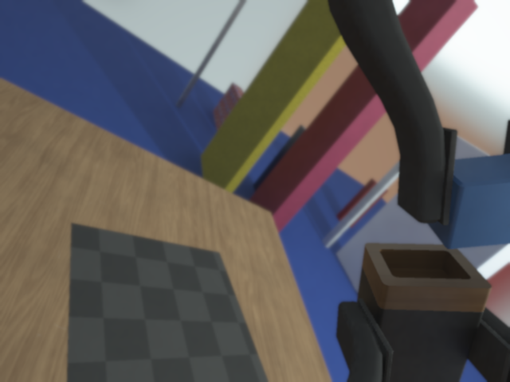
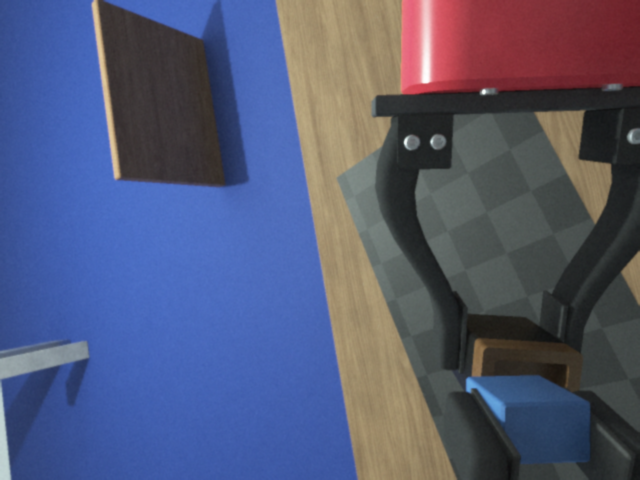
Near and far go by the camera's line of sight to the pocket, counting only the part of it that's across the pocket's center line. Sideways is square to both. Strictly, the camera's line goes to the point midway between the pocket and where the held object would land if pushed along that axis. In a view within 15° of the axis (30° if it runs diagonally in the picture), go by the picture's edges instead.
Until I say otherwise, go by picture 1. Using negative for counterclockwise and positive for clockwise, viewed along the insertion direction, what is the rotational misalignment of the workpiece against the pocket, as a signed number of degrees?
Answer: -3°
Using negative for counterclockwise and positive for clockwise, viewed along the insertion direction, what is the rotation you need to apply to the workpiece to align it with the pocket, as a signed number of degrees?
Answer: +3°
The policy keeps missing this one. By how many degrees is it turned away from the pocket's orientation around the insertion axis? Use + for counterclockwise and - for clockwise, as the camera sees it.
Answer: 3°
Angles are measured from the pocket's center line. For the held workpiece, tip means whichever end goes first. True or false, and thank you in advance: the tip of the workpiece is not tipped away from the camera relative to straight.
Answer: False
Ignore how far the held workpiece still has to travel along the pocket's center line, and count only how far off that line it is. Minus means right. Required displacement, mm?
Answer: 11 mm
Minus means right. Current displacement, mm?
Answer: -11 mm
